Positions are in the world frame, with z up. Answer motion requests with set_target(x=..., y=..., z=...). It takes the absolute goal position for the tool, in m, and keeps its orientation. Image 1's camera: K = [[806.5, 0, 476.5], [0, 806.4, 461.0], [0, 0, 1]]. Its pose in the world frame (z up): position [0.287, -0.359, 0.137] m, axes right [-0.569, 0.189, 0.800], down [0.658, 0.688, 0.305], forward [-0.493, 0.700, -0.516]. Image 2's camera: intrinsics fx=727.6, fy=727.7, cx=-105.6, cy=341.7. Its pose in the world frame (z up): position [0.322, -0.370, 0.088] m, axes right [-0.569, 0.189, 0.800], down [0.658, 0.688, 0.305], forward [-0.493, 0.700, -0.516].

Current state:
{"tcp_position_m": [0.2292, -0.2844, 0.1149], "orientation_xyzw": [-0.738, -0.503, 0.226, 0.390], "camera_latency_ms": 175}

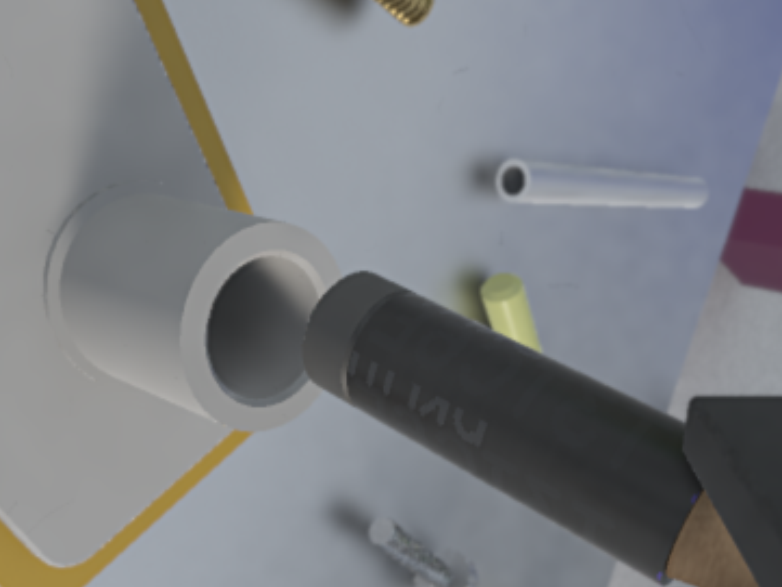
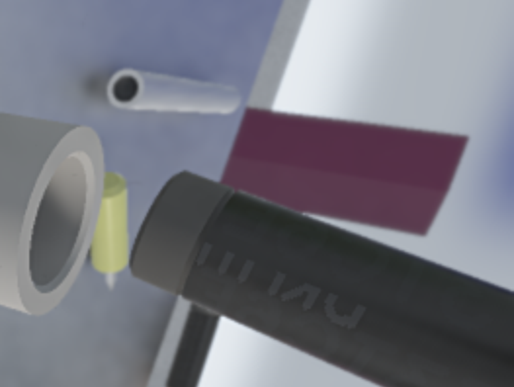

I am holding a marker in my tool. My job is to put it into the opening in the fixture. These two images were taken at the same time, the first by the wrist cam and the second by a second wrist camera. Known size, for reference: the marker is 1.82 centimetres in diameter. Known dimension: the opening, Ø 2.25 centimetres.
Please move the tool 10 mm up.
set_target(x=0.2292, y=-0.2844, z=0.1249)
